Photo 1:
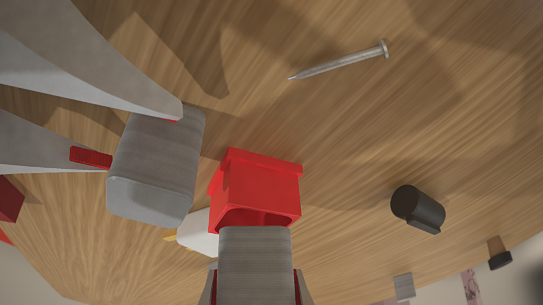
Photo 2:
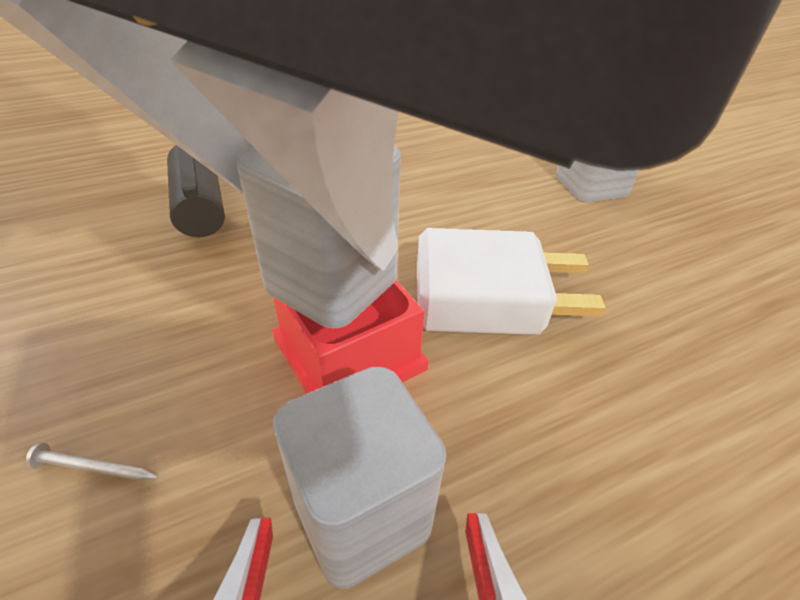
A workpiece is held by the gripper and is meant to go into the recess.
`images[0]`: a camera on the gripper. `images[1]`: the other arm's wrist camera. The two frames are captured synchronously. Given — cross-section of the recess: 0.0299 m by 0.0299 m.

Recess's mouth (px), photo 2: [345, 295]
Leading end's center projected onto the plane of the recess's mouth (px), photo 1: [254, 222]
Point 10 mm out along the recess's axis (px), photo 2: [343, 269]
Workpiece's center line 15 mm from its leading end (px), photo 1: [255, 271]
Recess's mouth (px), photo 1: [251, 226]
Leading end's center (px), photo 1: [254, 238]
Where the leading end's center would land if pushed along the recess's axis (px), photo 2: [333, 301]
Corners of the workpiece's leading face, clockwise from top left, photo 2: [259, 288], [326, 238], [400, 275], [337, 333]

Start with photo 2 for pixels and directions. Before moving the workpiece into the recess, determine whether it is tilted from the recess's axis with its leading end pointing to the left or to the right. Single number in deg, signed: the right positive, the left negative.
0
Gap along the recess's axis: 7.7 mm
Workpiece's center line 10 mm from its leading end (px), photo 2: [329, 253]

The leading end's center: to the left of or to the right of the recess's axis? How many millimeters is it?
3.6 mm left

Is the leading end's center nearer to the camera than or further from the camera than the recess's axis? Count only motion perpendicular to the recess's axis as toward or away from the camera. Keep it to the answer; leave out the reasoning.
Nearer

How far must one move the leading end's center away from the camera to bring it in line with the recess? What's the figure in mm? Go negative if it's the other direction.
1.9
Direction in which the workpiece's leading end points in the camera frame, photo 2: [-0.03, 0.71, 0.70]

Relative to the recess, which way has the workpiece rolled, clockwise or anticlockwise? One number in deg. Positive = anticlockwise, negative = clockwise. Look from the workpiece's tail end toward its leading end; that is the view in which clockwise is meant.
22

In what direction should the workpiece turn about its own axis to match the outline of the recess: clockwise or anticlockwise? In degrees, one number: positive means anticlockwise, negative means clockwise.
-22
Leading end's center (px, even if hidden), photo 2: [331, 281]

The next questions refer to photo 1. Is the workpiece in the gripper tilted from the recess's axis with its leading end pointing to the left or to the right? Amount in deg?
0°
